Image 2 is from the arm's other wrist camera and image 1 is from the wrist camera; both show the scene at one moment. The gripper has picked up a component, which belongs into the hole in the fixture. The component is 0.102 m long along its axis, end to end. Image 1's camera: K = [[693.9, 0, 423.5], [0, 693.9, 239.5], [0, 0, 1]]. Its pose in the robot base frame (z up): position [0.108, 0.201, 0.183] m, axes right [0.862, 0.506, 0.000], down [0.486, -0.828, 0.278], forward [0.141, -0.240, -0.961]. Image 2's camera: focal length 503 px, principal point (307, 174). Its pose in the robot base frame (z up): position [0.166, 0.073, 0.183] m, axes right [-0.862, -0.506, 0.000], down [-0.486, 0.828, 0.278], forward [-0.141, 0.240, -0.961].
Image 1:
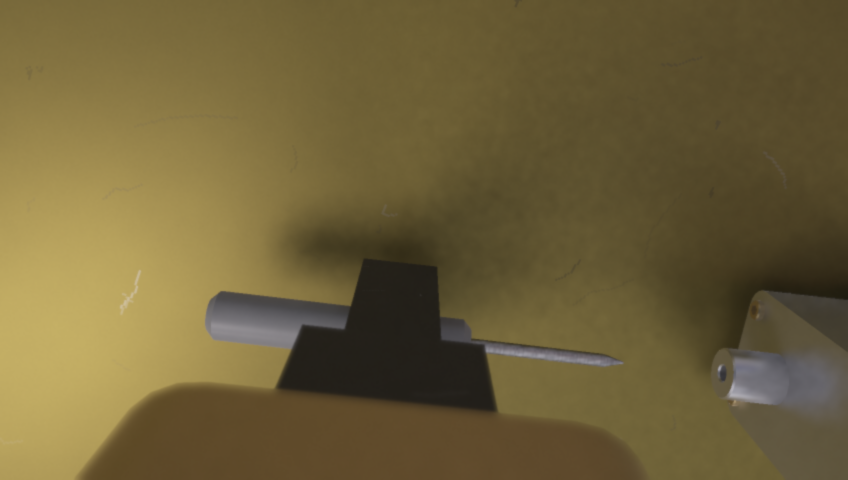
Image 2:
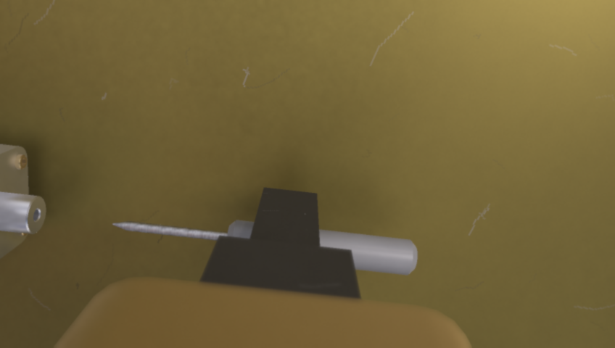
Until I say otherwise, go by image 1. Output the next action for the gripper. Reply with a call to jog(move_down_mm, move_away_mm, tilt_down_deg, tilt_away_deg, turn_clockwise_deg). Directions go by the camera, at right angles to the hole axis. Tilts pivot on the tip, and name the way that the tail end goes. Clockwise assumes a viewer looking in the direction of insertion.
jog(-0.1, 0.3, 0, 0, 0)
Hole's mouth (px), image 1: (722, 373)
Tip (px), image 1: (623, 362)
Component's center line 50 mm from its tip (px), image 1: (422, 339)
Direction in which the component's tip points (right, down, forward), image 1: [0.99, 0.12, 0.03]
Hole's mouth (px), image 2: (37, 215)
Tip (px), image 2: (112, 224)
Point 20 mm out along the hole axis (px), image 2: (97, 221)
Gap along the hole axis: 25.2 mm
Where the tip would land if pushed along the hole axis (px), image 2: (36, 215)
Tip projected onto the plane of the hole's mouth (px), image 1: (722, 373)
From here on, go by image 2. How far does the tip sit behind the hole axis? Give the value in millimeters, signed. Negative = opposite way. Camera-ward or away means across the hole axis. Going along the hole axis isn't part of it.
-0.2
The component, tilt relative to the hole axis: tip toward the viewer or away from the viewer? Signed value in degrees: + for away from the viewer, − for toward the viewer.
0
